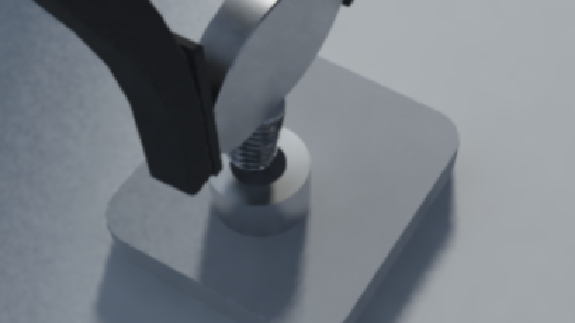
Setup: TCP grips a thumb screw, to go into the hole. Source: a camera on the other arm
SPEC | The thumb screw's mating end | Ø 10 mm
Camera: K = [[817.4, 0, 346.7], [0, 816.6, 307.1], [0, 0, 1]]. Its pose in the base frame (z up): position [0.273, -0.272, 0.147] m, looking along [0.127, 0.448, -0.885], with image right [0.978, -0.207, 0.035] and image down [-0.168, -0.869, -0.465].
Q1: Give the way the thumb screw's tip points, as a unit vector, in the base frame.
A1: [-0.18, 0.04, -0.98]
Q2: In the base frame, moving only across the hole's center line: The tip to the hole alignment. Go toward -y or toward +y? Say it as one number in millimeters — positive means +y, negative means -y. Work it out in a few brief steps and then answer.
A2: Move to the right ≈ 1.3 mm, along [1.00, -0.07, 0.00]
Move away from the viewer ≈ -0.5 mm, along [0.07, 1.00, 0.00]
y: 1.3 × -0.07 + -0.5 × 1.0 = -0.6 mm
Answer: -0.6
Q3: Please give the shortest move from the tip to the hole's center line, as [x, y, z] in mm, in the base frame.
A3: [1.3, -0.6, 0.0]
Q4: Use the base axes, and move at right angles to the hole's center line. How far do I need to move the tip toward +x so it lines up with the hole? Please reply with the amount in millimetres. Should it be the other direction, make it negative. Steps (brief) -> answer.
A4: Move to the right ≈ 1.3 mm, along [1.00, -0.07, 0.00]
Move away from the viewer ≈ -0.5 mm, along [0.07, 1.00, 0.00]
x: 1.3 × 1.0 + -0.5 × 0.07 = 1.3 mm
Answer: 1.3
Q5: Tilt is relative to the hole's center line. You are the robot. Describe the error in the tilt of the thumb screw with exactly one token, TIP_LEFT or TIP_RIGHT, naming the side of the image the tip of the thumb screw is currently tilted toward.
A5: TIP_LEFT
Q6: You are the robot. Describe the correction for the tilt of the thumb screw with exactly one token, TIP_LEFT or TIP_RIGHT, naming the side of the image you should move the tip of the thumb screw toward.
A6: TIP_RIGHT
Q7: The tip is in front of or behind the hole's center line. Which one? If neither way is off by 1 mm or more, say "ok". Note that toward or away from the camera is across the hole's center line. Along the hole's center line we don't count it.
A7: ok
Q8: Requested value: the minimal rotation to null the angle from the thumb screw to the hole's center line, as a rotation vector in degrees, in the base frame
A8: [-2, -10, 0]
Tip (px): [250, 150]
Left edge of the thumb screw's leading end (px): [224, 149]
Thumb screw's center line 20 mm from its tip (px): [263, 76]
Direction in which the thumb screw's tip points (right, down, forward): [-0.21, 0.46, 0.86]
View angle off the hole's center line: 38°
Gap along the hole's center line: 3.4 mm
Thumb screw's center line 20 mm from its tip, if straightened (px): [241, 74]
